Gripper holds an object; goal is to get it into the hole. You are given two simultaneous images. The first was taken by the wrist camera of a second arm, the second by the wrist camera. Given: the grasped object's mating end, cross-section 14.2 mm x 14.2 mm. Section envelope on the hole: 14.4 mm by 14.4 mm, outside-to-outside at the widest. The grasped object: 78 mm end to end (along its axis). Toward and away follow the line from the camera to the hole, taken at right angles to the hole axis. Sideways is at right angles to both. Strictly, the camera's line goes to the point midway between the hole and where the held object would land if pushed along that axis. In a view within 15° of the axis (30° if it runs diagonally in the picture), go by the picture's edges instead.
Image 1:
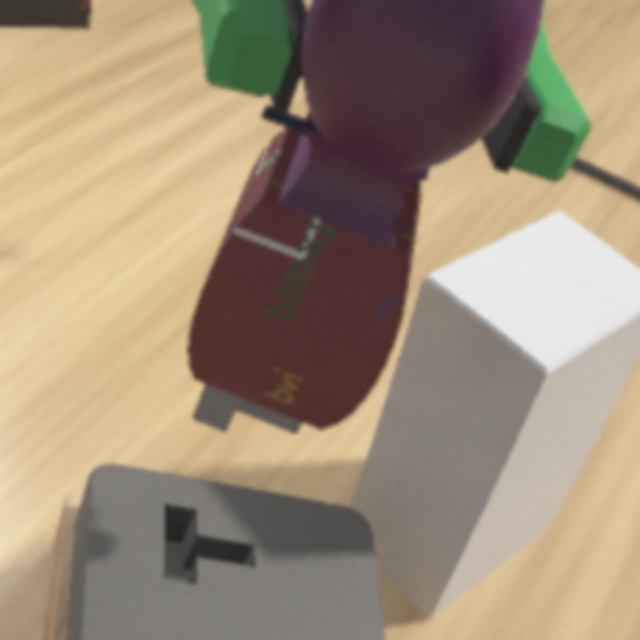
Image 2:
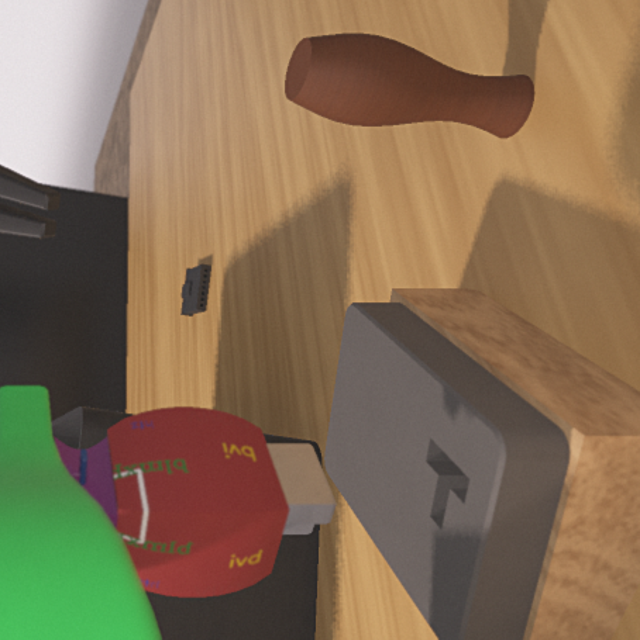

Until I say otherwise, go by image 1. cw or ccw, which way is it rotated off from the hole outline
cw
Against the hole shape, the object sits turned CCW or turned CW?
CW
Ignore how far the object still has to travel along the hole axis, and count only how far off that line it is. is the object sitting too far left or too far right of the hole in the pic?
too far left
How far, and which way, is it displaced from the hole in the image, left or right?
3.1 mm left
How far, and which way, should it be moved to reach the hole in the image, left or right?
3.1 mm right
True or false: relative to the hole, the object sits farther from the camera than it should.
True
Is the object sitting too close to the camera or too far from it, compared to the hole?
Too far
